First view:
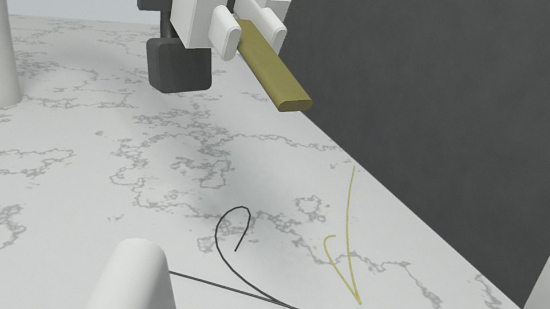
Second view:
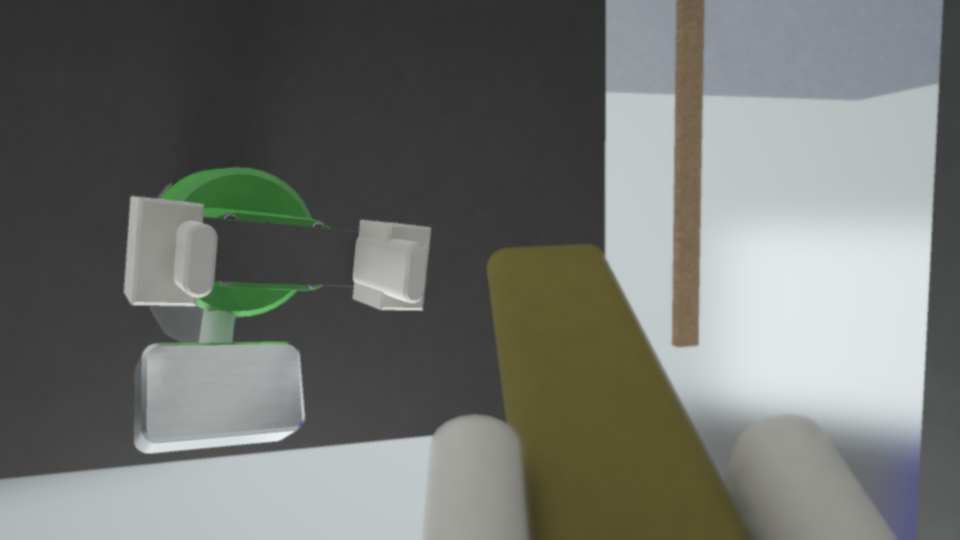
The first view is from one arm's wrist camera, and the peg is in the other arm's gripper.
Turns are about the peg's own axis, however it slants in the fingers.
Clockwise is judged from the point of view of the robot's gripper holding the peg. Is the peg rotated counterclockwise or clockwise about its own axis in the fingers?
Counterclockwise
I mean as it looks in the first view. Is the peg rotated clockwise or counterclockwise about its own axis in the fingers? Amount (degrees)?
Clockwise, 1.9°
